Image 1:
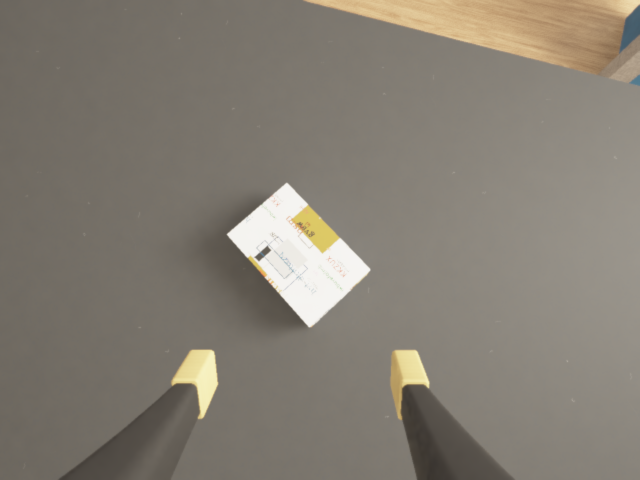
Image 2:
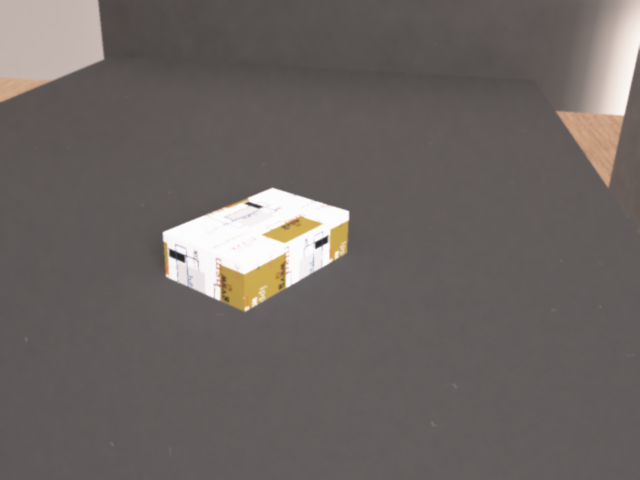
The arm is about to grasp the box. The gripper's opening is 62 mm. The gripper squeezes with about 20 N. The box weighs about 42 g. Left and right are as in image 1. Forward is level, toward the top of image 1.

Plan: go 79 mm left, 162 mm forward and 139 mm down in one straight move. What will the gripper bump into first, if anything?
Nothing
